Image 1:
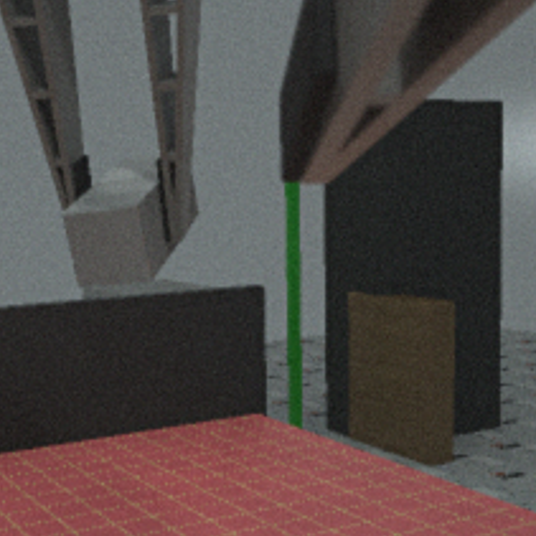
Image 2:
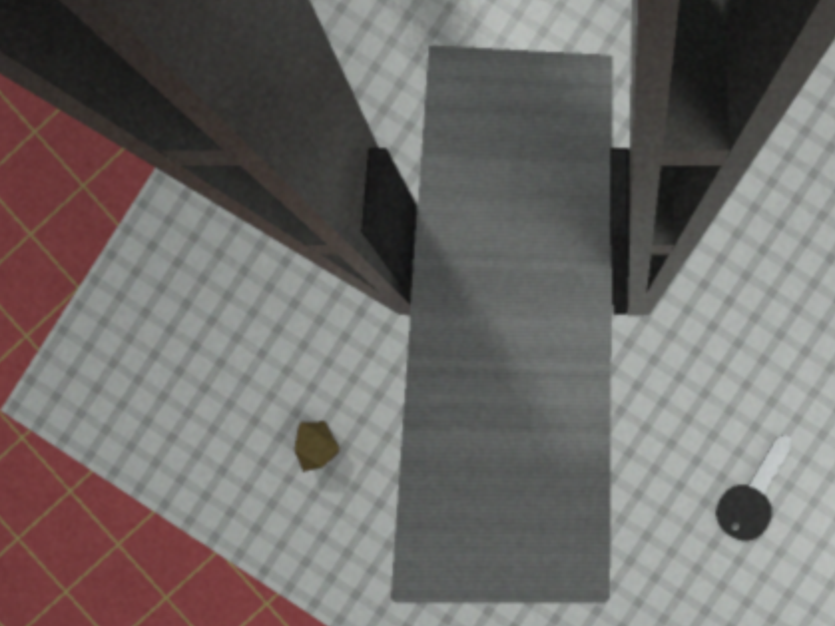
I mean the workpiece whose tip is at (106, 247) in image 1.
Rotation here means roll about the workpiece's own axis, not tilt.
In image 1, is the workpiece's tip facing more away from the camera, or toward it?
Toward
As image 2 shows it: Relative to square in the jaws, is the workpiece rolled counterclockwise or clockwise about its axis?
Clockwise
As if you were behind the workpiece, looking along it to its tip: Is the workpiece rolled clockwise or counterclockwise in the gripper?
Clockwise
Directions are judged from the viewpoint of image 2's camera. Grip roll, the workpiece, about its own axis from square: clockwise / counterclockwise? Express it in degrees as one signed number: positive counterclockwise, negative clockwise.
-4.7
